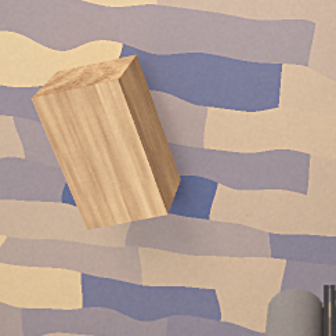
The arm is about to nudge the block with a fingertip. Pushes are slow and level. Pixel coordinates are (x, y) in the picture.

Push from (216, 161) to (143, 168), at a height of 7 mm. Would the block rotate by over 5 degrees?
Yes.

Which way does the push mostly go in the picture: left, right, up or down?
left
